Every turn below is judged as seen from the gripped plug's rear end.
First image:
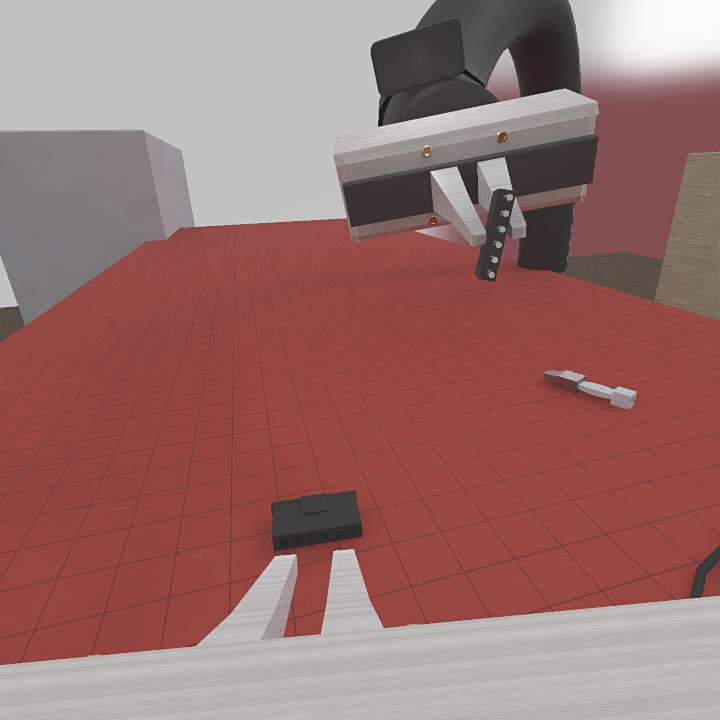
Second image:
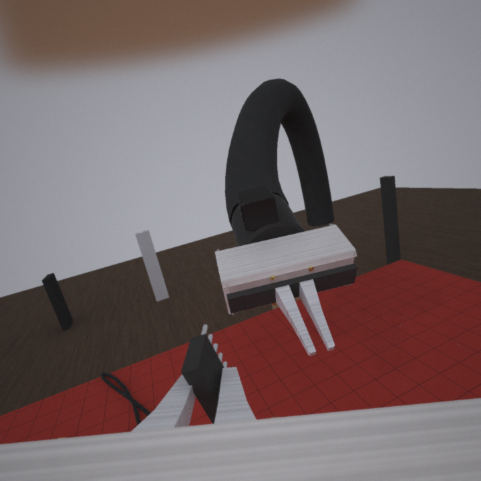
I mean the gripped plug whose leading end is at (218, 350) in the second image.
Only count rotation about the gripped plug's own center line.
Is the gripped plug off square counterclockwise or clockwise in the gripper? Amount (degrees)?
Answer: Counterclockwise, 18.5 deg
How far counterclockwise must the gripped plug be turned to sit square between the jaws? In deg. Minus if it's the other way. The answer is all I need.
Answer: -18.5
